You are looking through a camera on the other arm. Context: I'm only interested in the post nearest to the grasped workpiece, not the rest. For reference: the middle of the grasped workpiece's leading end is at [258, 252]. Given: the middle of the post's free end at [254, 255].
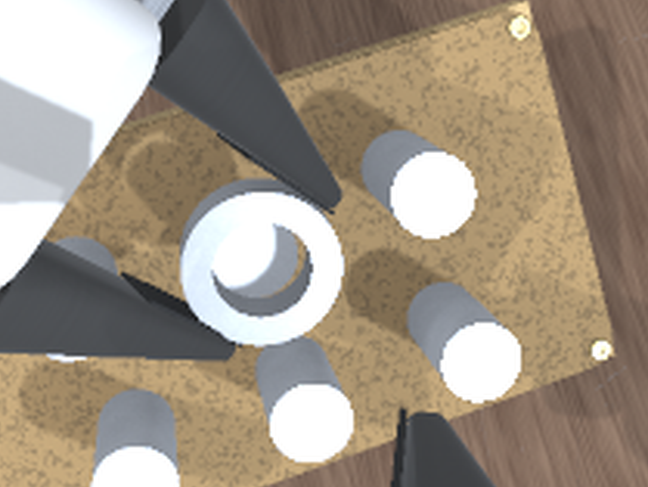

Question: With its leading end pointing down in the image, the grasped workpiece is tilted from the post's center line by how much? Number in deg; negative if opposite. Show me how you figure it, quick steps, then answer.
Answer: Leading end at [258, 252]
10 mm back along its center line: [261, 265]
If it were straight, that would be at [262, 262]
The difference has a component of 3.1 px down in the image
At about 4.12 px/mm, that's 3.1 / 4.12 = 0.8 mm
Its tail end leans asin(0.8 / 10) = 5° that way, so its leading end points up in the image
=> -5

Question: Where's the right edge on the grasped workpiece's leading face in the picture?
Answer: [334, 249]

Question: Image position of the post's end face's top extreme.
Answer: [253, 212]

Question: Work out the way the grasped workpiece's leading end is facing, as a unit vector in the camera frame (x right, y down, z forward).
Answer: [-0.20, -0.33, 0.92]

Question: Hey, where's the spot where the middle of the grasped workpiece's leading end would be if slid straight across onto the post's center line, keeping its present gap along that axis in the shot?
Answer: [255, 257]

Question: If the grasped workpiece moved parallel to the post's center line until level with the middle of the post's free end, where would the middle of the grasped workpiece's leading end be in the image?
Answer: [257, 251]
